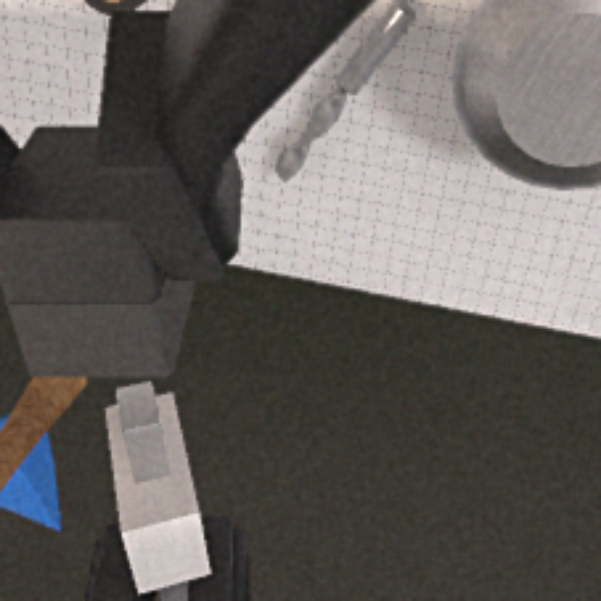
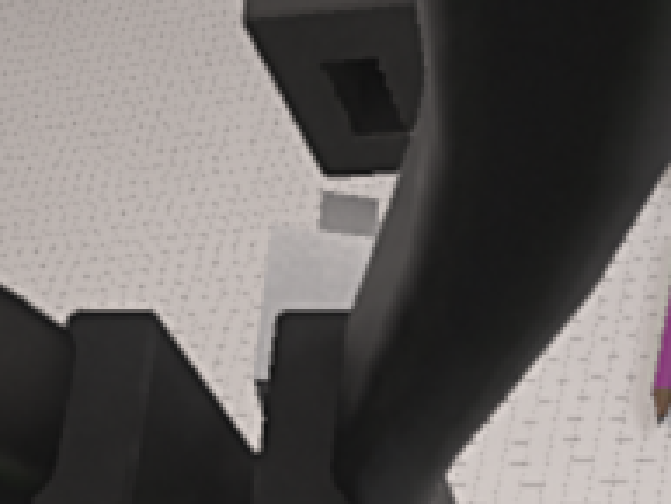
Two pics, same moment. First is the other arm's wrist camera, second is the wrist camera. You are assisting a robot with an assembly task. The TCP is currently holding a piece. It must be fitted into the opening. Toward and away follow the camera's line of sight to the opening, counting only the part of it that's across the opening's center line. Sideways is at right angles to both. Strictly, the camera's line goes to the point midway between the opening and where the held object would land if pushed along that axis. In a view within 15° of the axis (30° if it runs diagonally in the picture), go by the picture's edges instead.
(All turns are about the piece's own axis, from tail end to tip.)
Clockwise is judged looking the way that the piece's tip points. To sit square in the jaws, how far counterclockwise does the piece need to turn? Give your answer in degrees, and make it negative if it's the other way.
13
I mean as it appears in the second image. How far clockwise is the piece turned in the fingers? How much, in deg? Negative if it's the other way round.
13
